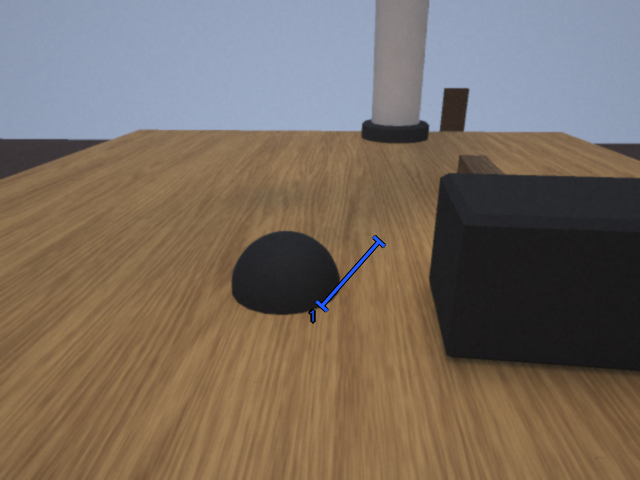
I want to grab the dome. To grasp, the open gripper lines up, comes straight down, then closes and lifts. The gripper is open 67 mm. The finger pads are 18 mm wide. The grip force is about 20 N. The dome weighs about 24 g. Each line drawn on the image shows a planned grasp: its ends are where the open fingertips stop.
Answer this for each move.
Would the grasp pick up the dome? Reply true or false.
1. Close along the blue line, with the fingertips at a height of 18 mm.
false
